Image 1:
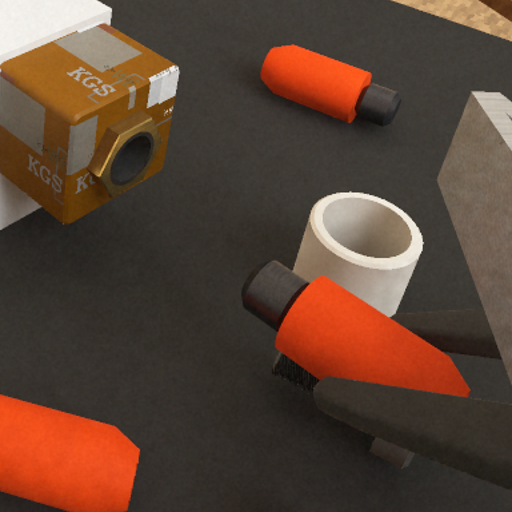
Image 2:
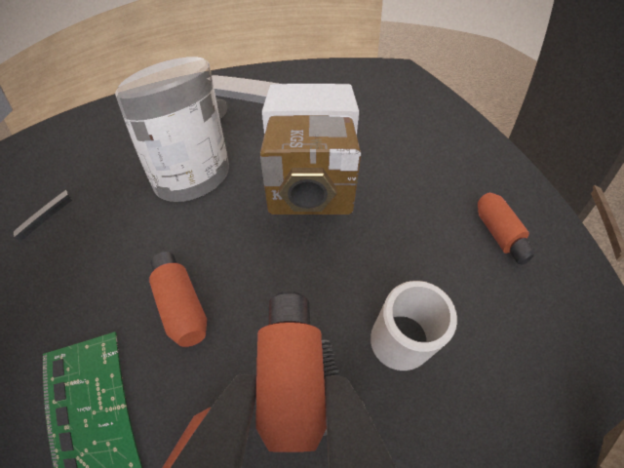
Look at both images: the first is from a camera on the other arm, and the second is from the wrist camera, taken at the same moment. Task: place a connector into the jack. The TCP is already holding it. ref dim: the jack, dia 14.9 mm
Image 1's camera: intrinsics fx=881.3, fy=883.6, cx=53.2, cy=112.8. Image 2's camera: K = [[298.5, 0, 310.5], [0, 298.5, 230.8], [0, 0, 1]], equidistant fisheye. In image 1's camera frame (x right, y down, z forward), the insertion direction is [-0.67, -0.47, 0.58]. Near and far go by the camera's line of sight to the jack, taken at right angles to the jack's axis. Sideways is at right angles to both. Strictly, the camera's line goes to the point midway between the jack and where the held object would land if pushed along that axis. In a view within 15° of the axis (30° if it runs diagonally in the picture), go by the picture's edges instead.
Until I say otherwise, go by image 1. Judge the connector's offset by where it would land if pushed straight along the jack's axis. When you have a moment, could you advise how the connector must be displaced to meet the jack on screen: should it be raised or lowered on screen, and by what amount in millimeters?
Raised, 7 mm

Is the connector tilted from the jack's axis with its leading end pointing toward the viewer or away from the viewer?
Toward

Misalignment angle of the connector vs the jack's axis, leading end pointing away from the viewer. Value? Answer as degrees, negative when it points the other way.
-2.0

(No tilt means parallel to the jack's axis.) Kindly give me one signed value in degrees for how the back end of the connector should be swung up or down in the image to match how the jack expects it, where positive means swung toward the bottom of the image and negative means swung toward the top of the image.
+1.6°

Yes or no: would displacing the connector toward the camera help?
No

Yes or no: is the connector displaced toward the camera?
Yes

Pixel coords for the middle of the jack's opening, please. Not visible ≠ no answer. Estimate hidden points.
[132, 158]

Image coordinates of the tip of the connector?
[253, 279]

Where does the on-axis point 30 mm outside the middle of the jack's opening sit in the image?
[214, 215]

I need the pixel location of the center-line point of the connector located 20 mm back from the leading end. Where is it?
[322, 327]

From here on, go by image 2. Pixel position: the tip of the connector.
[289, 297]

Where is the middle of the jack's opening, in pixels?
[307, 194]

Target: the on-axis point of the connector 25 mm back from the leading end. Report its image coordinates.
[290, 366]

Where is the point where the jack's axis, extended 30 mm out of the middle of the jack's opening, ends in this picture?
[307, 248]

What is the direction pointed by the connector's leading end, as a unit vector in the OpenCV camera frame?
[-0.04, -0.77, 0.64]

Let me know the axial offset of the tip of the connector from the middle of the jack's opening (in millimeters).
49 mm

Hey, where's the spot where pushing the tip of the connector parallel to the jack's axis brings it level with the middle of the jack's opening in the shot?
[293, 201]

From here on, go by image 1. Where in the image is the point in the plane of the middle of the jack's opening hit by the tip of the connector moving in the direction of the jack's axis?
[115, 179]

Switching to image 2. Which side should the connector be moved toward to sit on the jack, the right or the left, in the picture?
right
